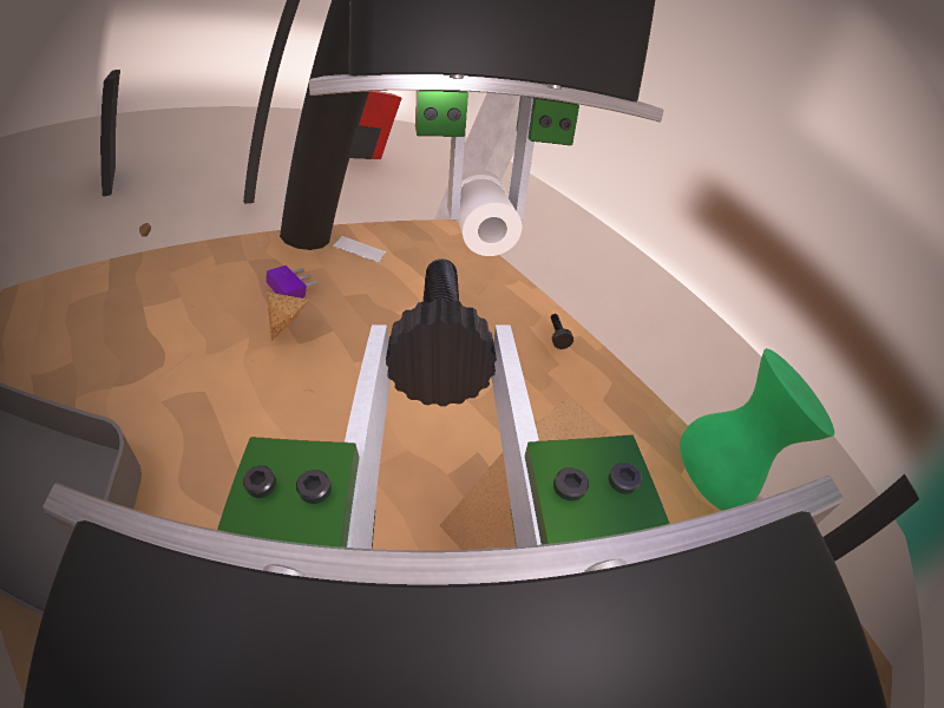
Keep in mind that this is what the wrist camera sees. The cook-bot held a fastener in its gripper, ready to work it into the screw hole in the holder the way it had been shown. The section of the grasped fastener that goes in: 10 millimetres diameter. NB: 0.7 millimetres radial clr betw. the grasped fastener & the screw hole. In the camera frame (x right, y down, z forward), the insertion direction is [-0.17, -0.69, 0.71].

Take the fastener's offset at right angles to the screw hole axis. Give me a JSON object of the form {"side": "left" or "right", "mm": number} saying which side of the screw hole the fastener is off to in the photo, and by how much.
{"side": "left", "mm": 21.1}
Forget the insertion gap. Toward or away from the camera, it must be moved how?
Away from the camera
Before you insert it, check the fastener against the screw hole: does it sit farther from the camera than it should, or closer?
Closer
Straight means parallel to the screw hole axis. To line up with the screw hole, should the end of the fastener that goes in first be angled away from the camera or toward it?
toward
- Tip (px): (441, 272)
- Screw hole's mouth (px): (492, 230)
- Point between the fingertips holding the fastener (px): (441, 347)
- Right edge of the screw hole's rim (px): (506, 226)
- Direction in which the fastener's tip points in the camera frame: [-0.07, -0.60, 0.80]
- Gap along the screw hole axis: 28.3 mm
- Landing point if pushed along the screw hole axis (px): (434, 231)
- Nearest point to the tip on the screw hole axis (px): (510, 270)
